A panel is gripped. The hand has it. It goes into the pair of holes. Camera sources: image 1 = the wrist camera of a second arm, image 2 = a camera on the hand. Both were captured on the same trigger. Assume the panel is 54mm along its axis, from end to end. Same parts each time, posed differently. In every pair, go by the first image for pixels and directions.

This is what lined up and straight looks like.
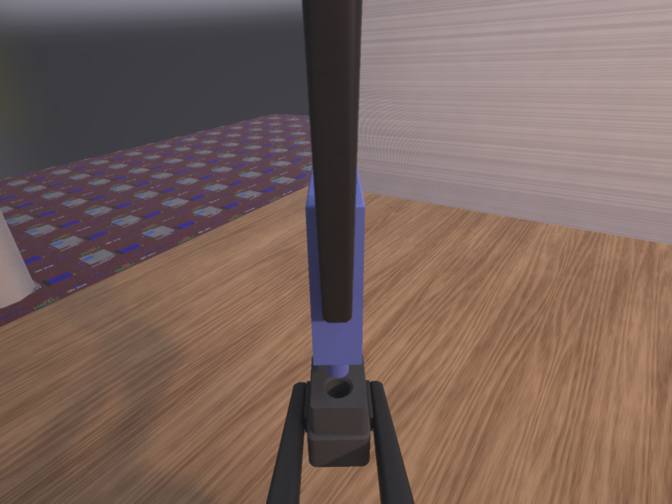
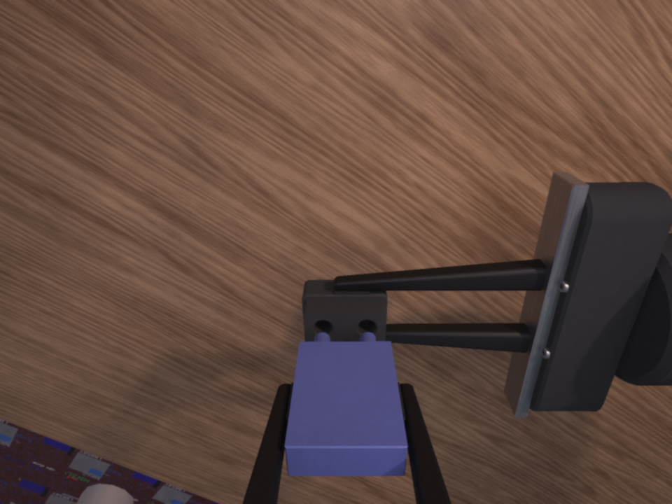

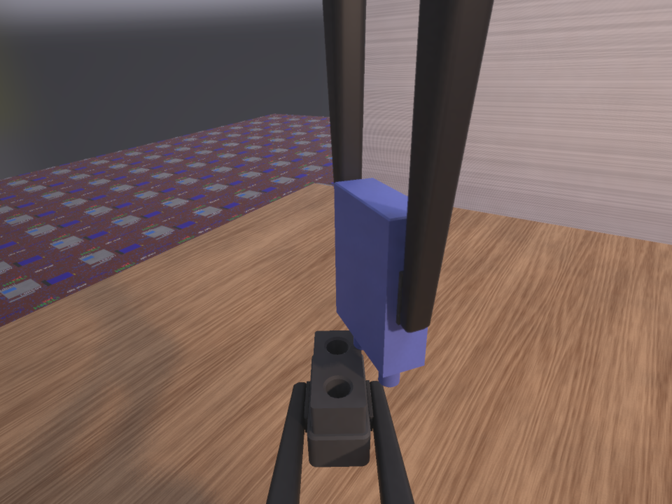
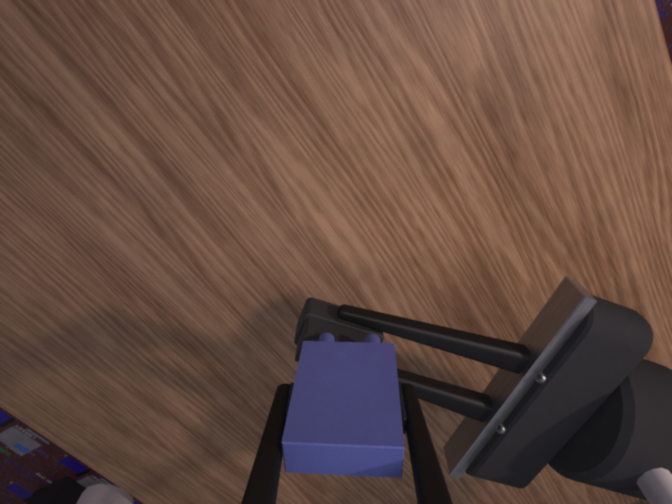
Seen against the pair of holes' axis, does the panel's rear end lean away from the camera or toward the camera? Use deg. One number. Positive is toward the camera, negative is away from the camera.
-3
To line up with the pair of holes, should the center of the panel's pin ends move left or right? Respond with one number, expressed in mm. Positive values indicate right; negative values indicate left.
-12
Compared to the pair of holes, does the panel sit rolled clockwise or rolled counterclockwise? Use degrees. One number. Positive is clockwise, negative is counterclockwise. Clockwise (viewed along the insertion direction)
-21
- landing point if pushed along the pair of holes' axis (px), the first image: (375, 364)
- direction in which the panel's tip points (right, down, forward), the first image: [0.01, 0.91, 0.41]

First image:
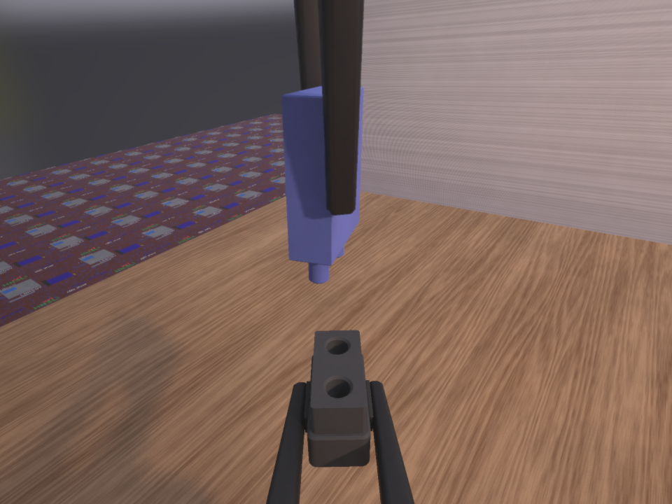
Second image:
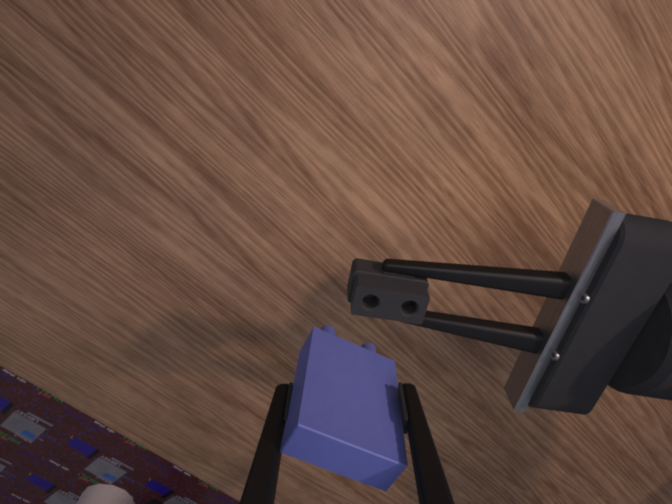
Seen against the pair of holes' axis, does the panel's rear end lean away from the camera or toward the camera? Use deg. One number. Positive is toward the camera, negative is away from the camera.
-2
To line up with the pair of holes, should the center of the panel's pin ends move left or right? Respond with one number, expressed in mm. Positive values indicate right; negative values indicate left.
3
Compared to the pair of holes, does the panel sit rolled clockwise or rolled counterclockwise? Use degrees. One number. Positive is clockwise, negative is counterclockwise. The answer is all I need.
16
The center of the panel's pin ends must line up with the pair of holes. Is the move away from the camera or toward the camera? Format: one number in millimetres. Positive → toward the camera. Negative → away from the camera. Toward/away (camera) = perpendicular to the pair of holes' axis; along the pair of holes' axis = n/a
19
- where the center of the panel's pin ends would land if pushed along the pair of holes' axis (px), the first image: (329, 326)
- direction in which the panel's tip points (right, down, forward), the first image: [-0.01, 0.90, 0.43]

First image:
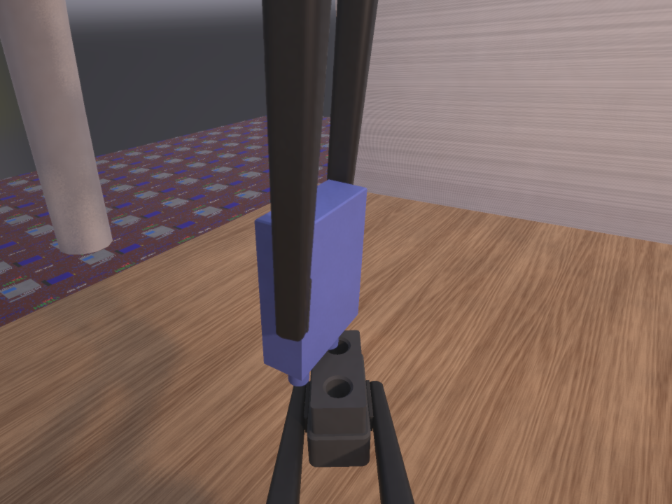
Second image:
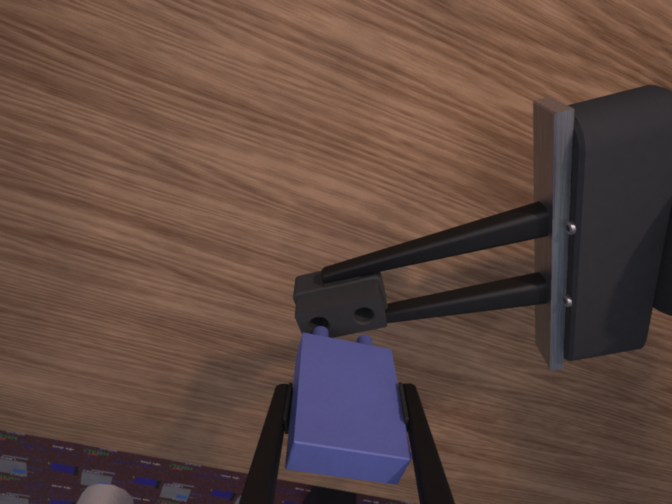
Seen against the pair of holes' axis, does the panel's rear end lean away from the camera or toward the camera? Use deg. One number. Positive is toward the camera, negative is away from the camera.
1
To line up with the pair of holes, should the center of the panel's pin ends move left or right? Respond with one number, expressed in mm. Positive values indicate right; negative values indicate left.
7
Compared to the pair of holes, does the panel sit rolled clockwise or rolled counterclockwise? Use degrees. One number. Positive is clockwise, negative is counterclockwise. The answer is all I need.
29
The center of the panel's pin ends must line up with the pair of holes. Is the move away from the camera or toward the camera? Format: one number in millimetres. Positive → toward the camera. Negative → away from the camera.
2
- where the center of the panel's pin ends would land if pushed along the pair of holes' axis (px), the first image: (314, 362)
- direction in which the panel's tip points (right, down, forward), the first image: [-0.04, 0.88, 0.47]

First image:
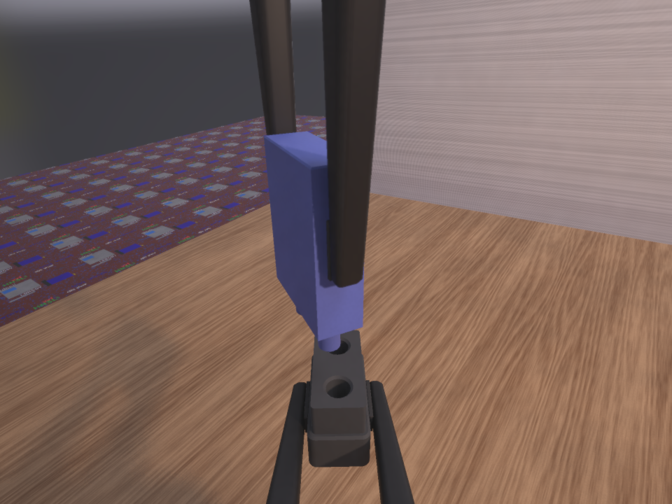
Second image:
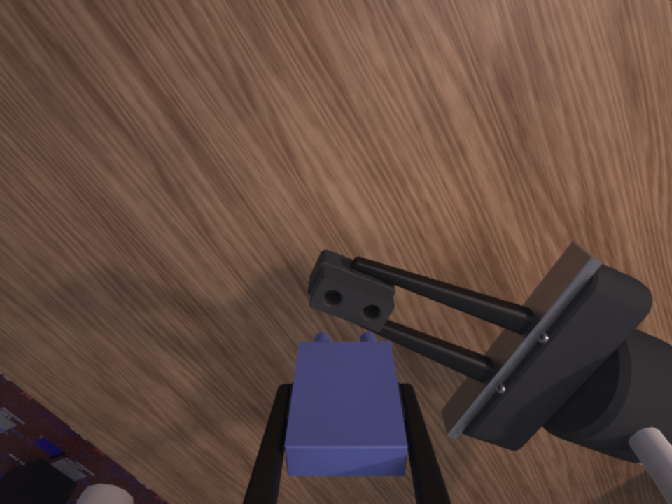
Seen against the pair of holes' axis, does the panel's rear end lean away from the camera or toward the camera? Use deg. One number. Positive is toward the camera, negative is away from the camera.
0
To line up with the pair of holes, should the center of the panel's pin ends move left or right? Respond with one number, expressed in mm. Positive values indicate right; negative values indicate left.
6
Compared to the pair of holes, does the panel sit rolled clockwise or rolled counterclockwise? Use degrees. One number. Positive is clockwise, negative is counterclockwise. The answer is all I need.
-24
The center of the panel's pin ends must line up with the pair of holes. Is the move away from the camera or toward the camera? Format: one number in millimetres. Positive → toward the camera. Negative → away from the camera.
1
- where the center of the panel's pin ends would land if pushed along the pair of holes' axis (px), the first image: (318, 363)
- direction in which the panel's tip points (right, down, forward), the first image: [0.01, 0.89, 0.46]

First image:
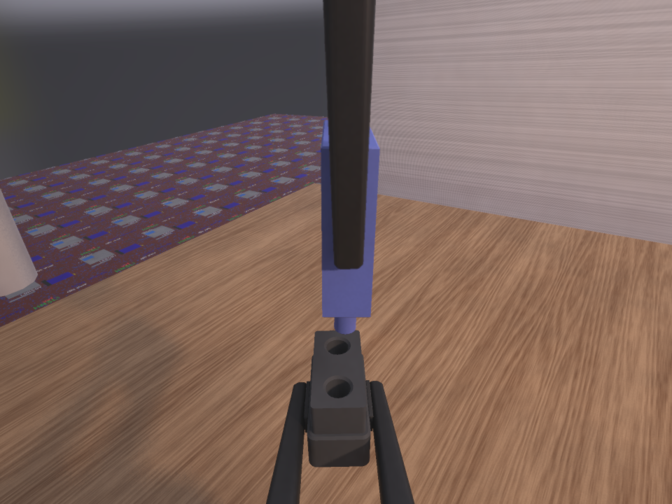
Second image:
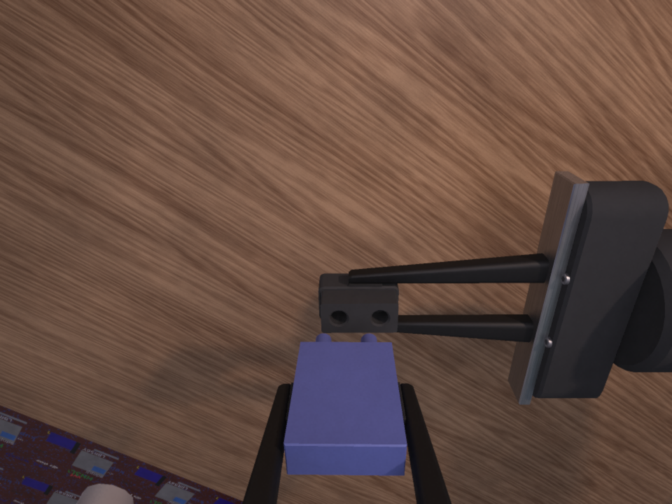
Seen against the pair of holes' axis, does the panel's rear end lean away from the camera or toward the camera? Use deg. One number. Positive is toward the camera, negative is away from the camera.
-1
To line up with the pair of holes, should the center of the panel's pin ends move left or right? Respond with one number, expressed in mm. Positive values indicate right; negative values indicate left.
-2
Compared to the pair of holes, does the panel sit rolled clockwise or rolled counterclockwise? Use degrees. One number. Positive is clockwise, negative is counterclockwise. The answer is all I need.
0
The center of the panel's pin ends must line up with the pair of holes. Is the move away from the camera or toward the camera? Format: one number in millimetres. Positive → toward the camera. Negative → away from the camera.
6
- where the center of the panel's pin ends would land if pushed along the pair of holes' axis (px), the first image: (344, 351)
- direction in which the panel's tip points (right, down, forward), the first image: [-0.01, 0.89, 0.45]
